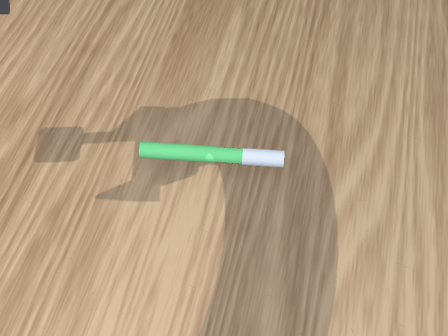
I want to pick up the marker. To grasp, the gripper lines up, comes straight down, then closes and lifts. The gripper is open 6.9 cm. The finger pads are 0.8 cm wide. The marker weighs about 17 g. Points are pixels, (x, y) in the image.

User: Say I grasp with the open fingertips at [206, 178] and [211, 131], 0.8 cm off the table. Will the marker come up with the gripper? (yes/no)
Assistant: yes
